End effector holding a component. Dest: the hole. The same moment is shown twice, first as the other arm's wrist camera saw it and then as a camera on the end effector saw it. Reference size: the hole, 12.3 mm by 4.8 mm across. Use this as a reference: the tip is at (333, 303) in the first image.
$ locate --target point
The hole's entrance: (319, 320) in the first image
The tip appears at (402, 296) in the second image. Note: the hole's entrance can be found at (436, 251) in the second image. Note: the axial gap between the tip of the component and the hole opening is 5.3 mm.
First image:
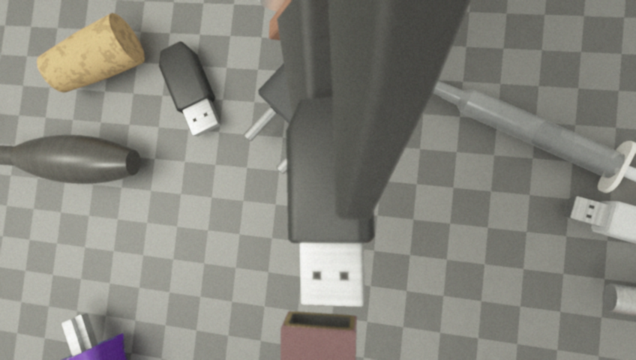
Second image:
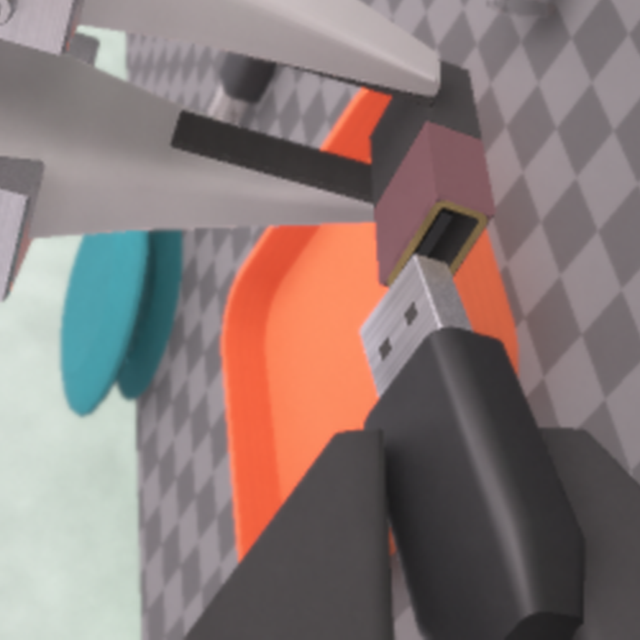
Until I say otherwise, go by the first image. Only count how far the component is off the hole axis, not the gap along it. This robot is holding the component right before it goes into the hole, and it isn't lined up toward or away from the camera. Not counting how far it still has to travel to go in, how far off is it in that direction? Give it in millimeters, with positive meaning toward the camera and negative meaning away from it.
+3 mm

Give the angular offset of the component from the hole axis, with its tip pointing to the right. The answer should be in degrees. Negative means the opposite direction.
2

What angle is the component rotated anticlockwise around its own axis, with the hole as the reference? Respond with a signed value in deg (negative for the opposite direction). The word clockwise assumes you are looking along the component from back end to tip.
-6

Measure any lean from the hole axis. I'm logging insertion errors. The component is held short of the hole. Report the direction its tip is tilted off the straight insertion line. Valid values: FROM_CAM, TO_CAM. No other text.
TO_CAM

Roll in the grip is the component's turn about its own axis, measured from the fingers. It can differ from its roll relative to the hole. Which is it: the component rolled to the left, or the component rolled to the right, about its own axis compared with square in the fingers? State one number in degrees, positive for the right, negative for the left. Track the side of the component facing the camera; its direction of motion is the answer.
-30

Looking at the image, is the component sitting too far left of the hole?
No

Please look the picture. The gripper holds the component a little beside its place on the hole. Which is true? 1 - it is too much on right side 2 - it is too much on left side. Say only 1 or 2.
1

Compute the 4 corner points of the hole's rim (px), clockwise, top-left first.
(292, 313), (350, 317), (349, 328), (288, 324)

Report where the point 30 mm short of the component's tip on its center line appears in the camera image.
(329, 150)

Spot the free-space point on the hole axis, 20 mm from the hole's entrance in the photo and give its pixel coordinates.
(321, 225)

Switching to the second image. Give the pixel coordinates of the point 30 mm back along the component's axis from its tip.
(487, 545)

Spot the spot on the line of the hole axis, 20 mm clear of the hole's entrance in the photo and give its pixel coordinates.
(454, 395)

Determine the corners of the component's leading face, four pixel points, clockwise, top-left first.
(413, 252), (447, 262), (391, 338), (357, 329)

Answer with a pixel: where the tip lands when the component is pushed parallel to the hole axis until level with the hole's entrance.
(399, 261)

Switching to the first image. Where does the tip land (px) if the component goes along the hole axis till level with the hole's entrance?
(333, 329)
